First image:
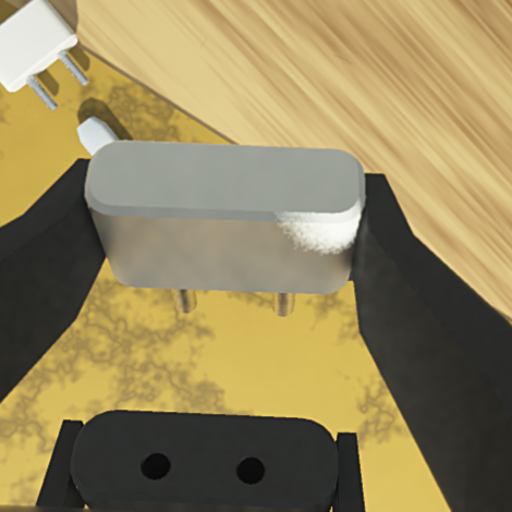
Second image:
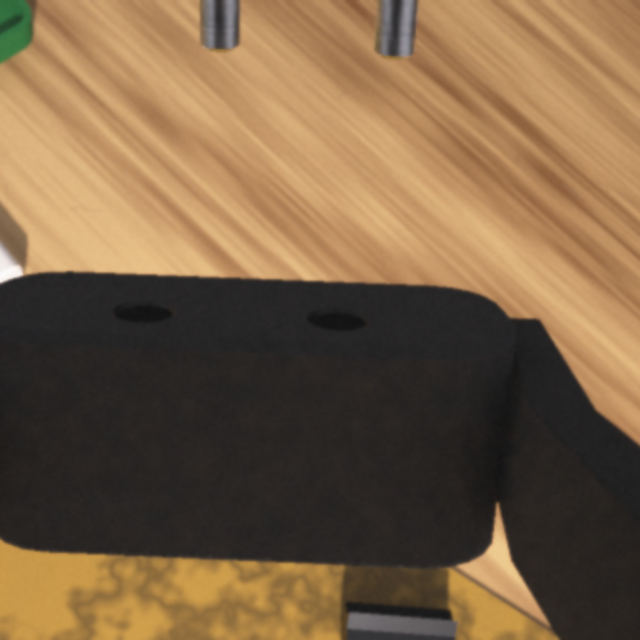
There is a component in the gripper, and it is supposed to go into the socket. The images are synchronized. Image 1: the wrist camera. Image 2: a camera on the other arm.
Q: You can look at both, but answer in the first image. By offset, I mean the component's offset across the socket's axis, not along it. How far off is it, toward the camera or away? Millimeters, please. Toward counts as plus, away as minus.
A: -23.2 mm
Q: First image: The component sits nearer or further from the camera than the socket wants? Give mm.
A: Further, 23.2 mm.
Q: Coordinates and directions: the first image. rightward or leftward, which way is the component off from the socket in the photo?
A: rightward
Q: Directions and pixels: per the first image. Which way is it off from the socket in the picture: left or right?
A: Right
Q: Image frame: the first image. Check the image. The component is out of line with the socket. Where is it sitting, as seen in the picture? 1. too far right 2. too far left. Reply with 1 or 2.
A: 1
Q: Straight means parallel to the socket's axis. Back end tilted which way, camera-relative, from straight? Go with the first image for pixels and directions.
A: Toward the camera.
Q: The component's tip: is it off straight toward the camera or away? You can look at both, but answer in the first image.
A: Away, by 7°.
